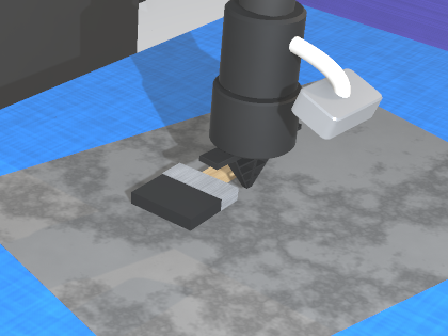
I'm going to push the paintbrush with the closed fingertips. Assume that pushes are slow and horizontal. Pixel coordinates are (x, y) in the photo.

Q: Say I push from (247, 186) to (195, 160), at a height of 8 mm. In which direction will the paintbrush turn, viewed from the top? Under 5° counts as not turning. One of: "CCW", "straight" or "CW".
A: CCW
